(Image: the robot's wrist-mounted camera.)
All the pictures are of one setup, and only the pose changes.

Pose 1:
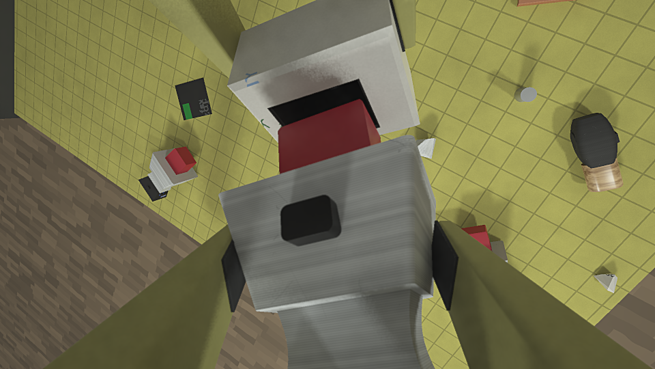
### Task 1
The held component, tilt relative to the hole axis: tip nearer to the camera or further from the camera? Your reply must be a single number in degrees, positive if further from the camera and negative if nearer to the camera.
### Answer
-5
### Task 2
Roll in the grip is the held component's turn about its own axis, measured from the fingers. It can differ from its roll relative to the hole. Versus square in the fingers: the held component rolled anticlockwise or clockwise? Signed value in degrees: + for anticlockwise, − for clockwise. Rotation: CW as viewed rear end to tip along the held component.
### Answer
21

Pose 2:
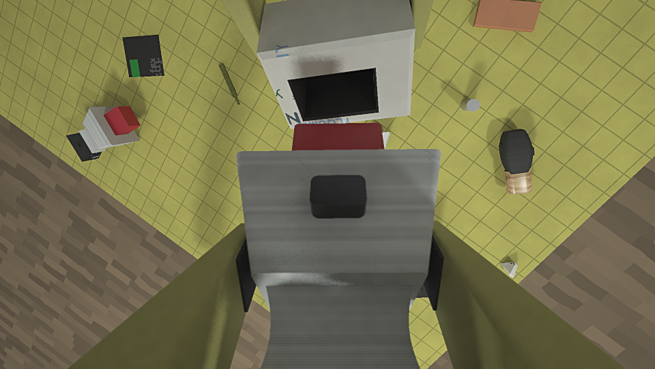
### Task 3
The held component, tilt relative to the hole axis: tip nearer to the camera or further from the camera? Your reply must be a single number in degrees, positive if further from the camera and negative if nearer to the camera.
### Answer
9
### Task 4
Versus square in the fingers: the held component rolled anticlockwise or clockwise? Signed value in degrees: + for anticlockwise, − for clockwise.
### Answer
0

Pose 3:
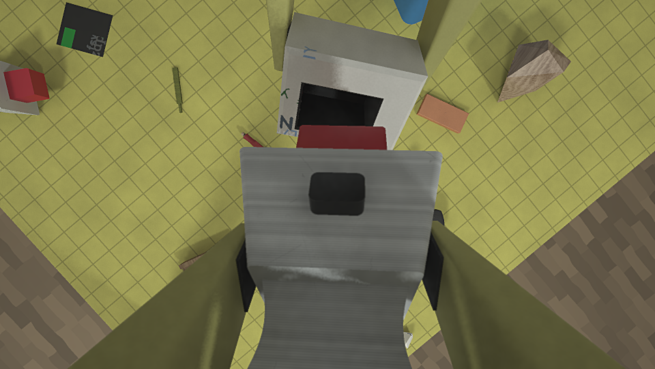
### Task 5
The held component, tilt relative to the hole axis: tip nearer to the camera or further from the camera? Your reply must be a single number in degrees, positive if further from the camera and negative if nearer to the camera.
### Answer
0
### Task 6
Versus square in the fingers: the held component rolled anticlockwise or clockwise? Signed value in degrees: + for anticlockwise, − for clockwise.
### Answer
0

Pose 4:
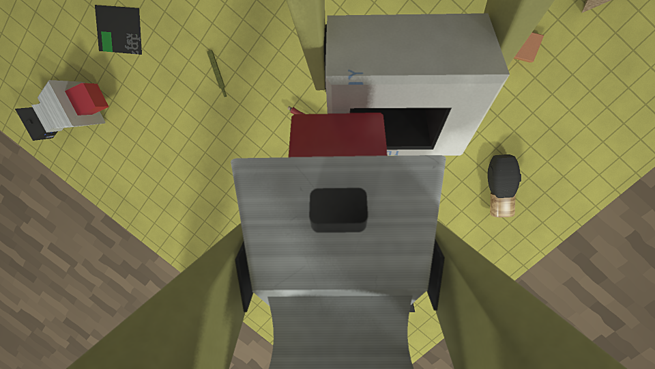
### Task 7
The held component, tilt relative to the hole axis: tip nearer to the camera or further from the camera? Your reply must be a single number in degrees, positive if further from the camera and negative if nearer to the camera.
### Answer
1
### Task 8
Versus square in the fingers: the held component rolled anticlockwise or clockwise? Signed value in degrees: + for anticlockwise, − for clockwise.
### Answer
0

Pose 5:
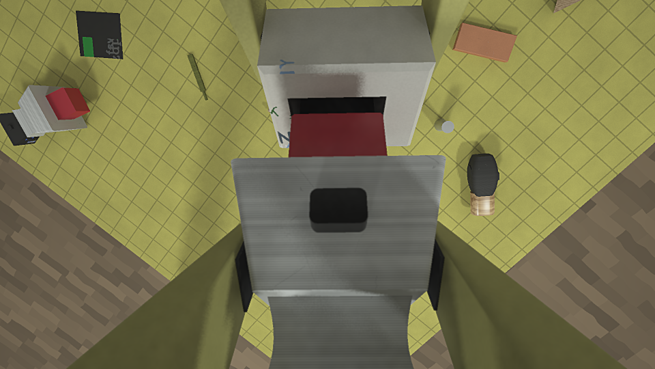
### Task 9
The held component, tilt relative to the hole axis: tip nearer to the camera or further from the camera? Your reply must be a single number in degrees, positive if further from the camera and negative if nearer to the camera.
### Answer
0
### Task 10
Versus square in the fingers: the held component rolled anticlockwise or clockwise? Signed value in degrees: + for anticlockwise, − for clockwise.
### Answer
0

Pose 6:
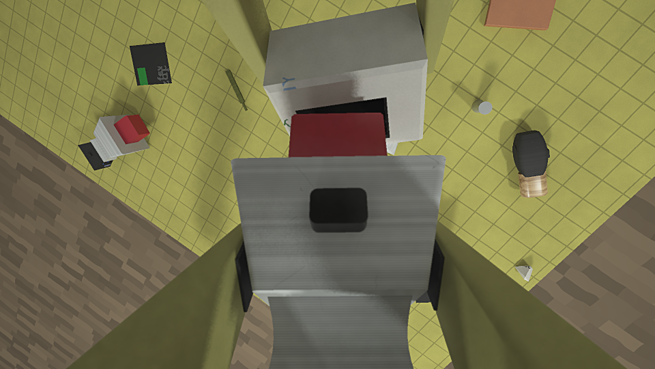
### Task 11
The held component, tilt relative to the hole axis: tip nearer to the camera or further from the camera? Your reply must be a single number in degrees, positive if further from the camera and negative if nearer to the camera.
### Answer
1
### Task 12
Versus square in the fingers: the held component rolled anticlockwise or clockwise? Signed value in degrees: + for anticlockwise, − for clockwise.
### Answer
0
